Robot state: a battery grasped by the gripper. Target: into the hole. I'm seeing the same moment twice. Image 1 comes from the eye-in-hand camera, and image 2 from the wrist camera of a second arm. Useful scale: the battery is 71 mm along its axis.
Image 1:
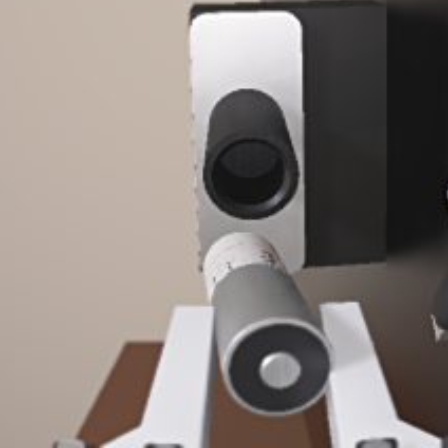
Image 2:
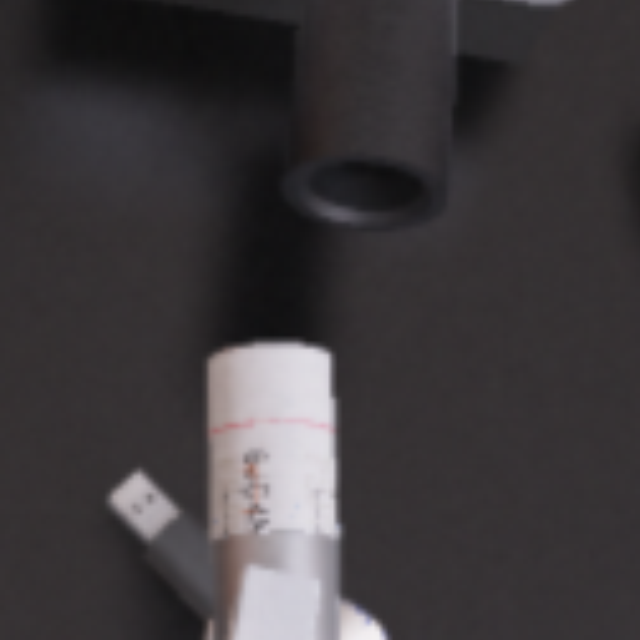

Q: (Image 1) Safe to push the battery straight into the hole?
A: Not yet. Tilt the battery's back end 5.3° to the left and 8.8° away from the viewer, pivoting on its tip. Move the battery 4.2 mm to the right and 14.8 mm toward the viewer. Then push it straight in.

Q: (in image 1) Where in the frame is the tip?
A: [242, 267]

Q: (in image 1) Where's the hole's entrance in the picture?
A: [251, 175]

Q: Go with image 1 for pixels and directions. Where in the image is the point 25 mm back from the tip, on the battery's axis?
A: [252, 295]

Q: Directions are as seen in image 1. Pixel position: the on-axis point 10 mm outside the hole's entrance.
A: [252, 186]

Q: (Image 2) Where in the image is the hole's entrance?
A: [365, 194]

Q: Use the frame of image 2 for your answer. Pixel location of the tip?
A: [268, 359]

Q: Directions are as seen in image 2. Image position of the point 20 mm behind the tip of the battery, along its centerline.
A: [272, 472]

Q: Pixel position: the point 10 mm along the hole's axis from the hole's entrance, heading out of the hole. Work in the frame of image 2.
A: [360, 243]

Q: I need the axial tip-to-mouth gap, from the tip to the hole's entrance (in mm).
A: 36.9 mm

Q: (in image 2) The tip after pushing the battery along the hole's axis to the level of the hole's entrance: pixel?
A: [289, 171]

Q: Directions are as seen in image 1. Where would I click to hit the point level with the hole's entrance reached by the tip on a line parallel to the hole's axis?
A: [240, 219]

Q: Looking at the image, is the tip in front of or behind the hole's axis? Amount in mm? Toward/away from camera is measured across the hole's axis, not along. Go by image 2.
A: In front, 6.2 mm

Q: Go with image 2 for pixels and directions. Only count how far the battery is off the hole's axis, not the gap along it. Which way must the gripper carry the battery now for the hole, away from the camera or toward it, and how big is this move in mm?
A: Away from the camera, 6.2 mm.
